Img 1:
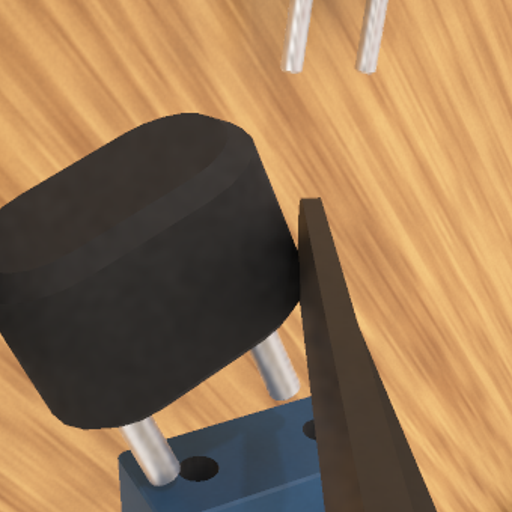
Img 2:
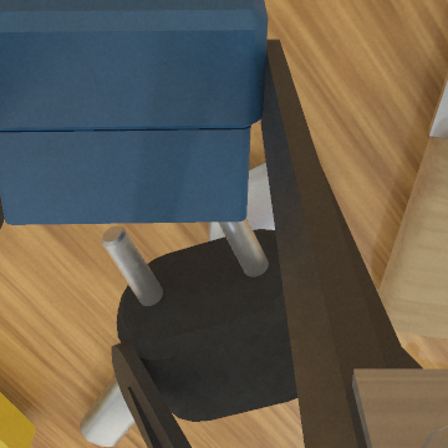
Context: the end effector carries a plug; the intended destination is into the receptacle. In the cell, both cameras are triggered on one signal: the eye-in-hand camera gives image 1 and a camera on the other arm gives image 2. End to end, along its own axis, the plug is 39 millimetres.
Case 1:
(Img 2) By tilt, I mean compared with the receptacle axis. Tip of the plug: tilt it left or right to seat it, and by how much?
Right by 22°
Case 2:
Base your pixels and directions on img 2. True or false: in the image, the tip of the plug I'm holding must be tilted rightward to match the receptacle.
True
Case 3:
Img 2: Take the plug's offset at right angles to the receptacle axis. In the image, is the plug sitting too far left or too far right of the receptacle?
Right
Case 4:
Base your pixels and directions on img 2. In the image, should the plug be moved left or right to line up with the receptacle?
Left
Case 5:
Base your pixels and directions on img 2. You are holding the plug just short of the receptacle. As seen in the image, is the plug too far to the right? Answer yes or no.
Yes
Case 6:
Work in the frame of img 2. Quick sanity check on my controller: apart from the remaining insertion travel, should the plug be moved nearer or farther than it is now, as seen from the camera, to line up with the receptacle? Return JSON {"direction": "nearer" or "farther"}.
{"direction": "farther"}
